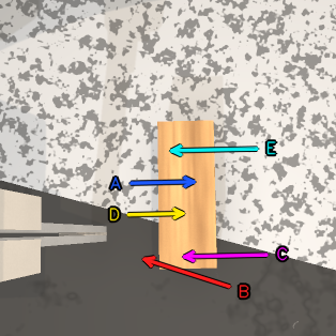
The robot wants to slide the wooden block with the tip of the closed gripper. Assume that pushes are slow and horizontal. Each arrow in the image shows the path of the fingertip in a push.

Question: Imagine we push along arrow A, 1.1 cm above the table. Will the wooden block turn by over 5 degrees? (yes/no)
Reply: yes
